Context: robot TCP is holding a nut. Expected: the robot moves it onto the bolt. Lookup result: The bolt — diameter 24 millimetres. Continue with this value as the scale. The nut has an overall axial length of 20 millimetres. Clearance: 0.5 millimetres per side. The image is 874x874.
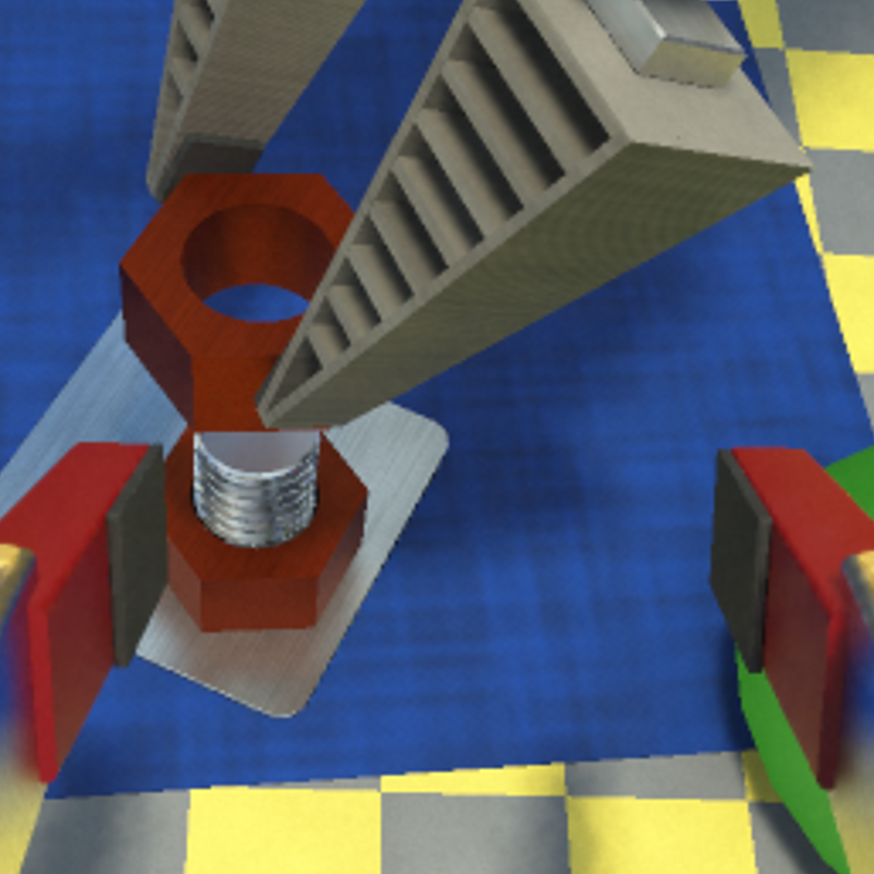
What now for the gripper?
It's lined up and straight, so slide it straight on.

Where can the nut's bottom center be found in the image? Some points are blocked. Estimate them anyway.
x=257, y=340

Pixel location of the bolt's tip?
x=257, y=424

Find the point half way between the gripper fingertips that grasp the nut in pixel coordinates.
x=240, y=300

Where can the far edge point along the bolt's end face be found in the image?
x=258, y=376

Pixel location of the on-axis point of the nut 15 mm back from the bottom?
x=258, y=283

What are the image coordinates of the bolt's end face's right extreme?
x=316, y=426

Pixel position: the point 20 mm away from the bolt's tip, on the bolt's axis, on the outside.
x=259, y=356

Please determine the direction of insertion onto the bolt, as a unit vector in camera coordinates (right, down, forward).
[-0.10, 0.54, 0.84]

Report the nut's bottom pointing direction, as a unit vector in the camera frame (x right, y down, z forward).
[-0.11, 0.54, 0.84]

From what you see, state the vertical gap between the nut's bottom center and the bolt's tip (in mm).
24.4

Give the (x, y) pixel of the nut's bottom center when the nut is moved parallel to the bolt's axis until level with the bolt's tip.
x=254, y=423

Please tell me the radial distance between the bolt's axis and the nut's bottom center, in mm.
0.5
